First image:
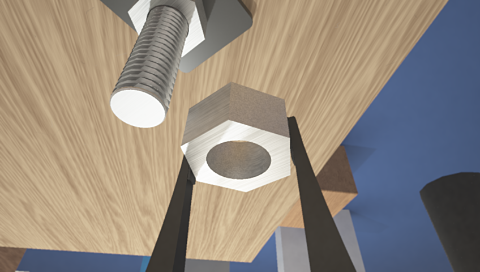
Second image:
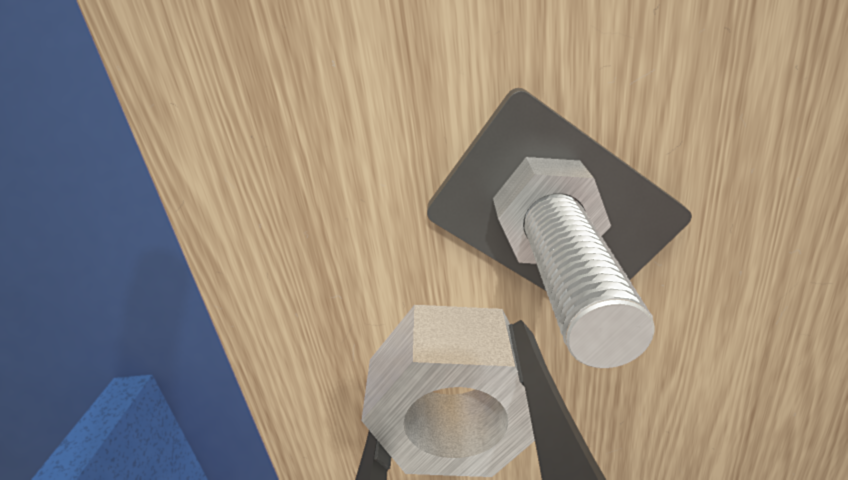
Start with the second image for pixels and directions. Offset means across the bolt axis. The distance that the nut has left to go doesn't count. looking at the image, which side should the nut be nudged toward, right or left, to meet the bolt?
right
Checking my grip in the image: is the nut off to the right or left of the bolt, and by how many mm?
Left, 42.7 mm
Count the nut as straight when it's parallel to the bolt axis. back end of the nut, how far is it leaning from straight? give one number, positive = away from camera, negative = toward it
+2°
